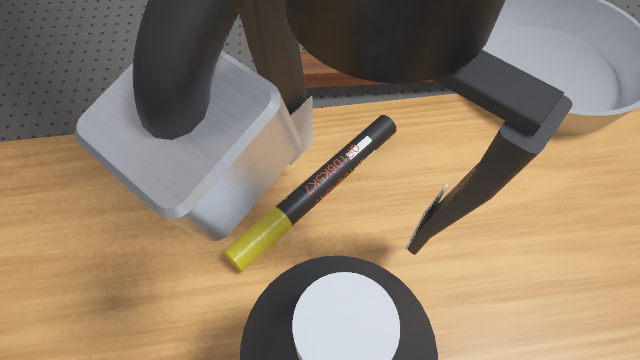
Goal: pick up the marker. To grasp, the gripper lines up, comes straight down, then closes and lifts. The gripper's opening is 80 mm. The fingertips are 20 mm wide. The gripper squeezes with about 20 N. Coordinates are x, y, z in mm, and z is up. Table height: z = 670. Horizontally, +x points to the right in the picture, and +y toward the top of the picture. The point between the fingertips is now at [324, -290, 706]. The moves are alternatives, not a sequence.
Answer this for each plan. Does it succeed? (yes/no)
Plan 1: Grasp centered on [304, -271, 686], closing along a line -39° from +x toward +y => no
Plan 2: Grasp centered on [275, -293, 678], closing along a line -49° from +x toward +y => yes
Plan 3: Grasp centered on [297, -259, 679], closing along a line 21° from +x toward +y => no
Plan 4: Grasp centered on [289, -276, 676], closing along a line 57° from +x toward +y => no
